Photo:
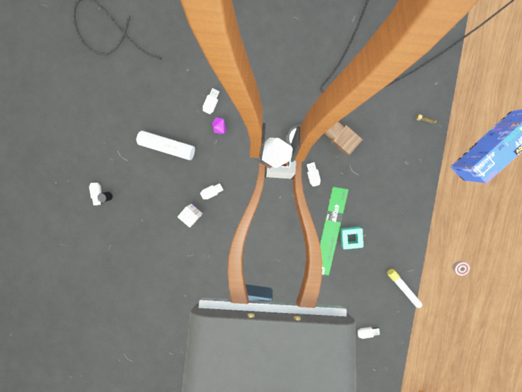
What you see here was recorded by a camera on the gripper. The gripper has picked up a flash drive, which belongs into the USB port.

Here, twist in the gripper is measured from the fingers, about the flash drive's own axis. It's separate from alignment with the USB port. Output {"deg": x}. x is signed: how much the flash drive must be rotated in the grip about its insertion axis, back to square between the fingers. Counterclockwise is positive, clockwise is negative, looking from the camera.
{"deg": 24}

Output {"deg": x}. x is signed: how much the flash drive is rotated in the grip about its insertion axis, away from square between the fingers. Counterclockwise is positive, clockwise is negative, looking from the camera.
{"deg": -24}

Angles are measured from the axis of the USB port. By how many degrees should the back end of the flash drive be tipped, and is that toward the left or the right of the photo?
14°, toward the left.

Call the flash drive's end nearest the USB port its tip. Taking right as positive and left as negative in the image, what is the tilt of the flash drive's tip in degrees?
-14°

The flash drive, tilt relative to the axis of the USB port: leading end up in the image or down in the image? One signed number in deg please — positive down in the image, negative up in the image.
-2

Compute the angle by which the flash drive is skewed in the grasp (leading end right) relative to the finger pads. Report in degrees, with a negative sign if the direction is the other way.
-12

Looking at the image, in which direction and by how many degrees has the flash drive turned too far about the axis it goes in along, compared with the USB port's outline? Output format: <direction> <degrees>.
clockwise 25

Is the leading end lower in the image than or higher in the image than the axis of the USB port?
Lower

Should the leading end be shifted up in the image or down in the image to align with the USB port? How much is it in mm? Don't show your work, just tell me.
6.5 mm up

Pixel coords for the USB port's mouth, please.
[281, 163]

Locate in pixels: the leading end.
[263, 161]

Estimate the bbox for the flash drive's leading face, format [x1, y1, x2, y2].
[254, 154, 272, 168]

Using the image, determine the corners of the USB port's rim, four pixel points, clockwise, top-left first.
[274, 159], [289, 160], [289, 166], [274, 165]

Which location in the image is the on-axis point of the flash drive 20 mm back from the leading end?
[272, 154]

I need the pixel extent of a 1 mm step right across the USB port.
1.2

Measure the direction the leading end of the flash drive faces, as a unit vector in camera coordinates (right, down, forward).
[-0.27, 0.08, 0.96]

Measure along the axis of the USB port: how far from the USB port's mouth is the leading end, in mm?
Hard to tell from this far: probably 12 to 32 mm. A closer look would help.

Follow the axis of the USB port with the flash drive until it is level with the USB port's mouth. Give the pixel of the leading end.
[262, 171]
